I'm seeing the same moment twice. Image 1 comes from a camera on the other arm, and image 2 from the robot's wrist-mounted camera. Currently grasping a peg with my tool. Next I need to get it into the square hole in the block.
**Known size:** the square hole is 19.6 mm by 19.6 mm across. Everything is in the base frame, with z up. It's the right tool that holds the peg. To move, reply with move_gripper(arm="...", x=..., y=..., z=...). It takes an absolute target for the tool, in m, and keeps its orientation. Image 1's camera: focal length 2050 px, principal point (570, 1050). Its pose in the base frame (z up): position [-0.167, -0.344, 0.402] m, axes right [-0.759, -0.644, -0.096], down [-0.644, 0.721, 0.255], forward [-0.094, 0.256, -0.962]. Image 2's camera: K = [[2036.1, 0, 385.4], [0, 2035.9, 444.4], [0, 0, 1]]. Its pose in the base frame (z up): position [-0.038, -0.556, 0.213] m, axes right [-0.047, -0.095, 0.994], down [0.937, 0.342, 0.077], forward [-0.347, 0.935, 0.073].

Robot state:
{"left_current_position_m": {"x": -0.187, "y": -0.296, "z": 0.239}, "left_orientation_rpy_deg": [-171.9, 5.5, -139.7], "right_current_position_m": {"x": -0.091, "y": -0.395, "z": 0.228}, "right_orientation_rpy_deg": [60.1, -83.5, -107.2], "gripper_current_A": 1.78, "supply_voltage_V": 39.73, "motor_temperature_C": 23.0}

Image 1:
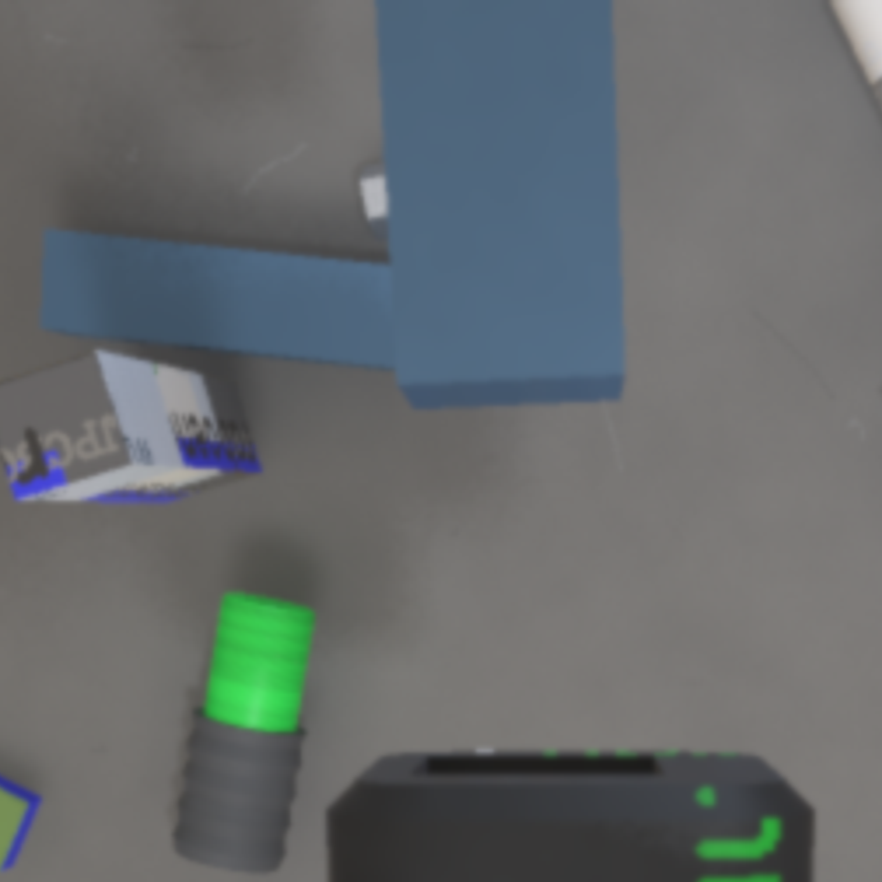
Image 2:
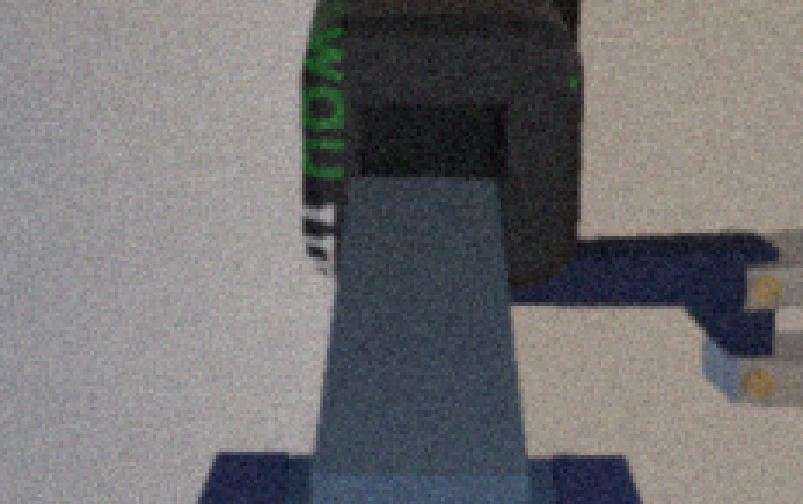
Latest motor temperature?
23.0 C
